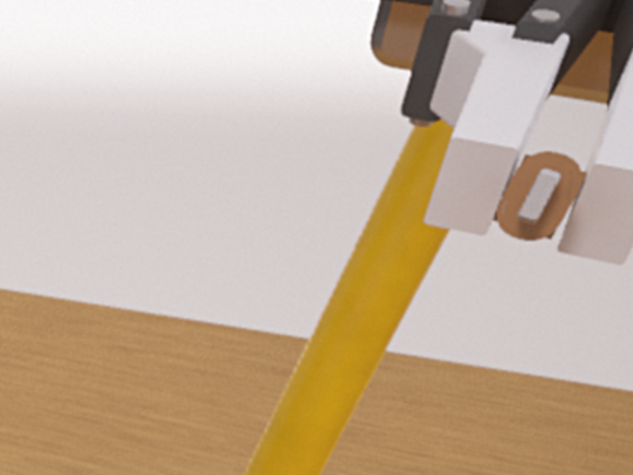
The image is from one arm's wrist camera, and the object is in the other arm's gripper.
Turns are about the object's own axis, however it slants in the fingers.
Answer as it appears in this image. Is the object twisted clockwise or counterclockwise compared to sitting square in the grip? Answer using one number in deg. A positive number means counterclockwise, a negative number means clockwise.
-6
